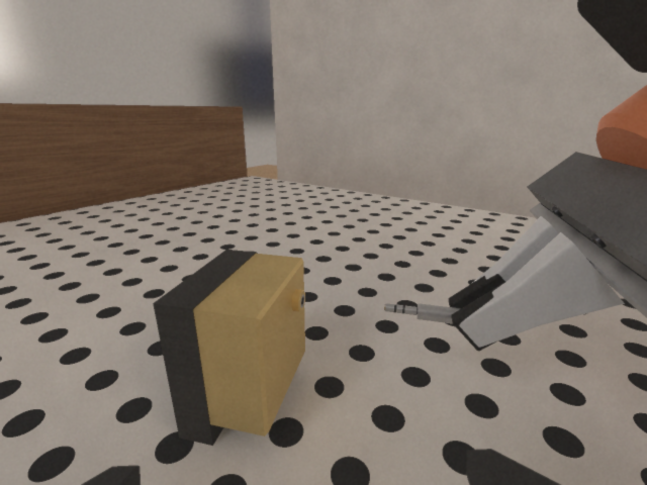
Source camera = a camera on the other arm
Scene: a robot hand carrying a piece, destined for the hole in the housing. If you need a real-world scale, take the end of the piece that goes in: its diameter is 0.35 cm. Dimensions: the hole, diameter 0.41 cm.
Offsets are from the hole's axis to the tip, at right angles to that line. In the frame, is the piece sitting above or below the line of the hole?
Above
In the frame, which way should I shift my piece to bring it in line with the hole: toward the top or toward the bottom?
bottom
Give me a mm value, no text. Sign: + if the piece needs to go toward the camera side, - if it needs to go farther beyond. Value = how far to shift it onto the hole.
2.9
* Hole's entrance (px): (302, 301)
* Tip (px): (384, 307)
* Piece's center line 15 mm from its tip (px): (419, 311)
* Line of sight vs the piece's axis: 88°
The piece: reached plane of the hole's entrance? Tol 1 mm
No
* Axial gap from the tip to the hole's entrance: 36.3 mm
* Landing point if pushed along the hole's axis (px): (304, 297)
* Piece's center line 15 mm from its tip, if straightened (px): (419, 311)
